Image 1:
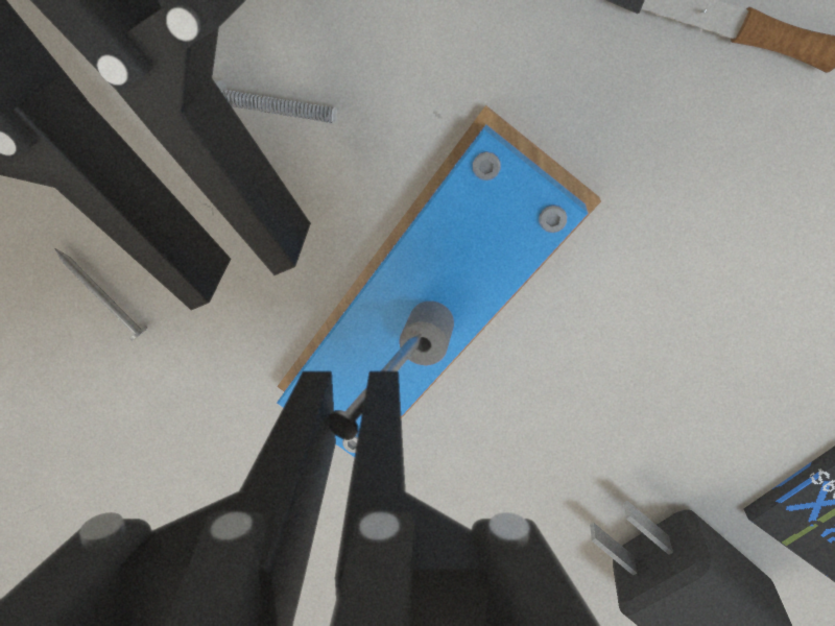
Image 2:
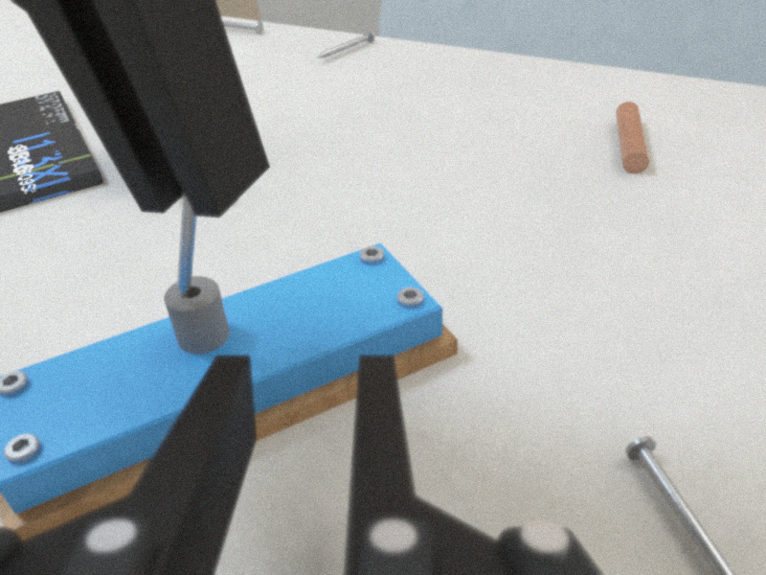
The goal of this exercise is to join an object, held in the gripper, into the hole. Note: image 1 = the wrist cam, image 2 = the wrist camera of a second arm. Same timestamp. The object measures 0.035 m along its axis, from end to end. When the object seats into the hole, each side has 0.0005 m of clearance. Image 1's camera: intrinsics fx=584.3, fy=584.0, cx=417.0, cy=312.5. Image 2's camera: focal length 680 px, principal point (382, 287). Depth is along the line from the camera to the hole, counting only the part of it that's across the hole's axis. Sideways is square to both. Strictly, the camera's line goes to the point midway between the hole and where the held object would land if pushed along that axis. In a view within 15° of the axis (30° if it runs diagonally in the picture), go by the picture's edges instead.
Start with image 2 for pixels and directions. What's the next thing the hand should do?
Tilt the object's back end 14 deg to the left and 7 deg further from the camera, pivoting on its tip. Move the object 1.9 mm to the right and 2.4 mm further from the camera. Then slide it straight in.
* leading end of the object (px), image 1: (420, 334)
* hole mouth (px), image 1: (423, 344)
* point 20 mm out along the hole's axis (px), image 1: (406, 389)
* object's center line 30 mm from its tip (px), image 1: (354, 411)
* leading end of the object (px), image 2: (183, 298)
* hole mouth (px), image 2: (191, 291)
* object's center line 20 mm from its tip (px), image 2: (188, 221)
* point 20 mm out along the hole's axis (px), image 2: (168, 212)
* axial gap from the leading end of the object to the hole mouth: 0.8 mm
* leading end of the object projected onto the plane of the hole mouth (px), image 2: (183, 301)
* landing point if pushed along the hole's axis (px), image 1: (421, 333)
